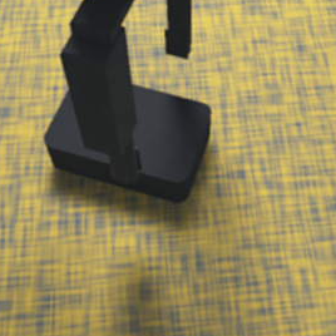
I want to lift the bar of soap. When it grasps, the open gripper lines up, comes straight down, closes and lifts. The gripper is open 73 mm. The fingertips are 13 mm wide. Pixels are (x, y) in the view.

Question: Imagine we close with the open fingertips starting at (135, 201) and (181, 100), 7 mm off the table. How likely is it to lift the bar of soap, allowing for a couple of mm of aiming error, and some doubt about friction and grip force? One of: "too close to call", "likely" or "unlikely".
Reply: likely
